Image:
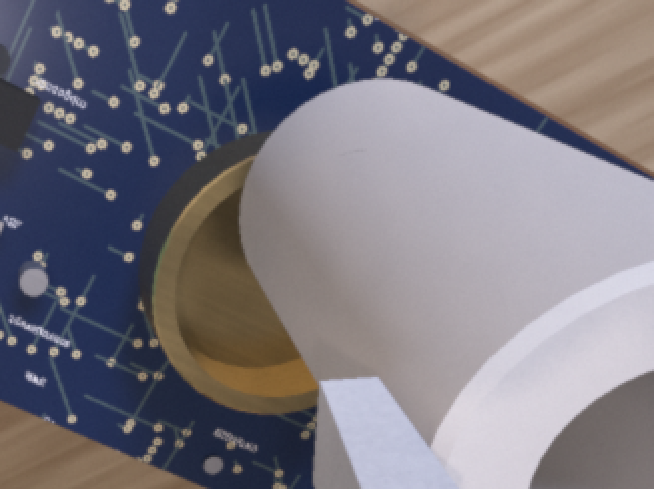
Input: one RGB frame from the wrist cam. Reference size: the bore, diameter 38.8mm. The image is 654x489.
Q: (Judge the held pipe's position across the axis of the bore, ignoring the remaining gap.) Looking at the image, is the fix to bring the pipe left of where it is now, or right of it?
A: The fix is to bring it left.
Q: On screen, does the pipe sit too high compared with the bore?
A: Yes
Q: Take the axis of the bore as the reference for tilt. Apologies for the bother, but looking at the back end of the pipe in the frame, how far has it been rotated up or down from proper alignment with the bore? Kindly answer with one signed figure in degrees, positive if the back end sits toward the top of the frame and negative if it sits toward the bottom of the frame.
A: -1.7°
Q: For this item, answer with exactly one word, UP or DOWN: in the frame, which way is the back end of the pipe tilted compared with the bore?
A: DOWN
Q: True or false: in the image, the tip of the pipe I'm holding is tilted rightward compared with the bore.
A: True
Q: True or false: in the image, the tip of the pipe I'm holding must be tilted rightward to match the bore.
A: False
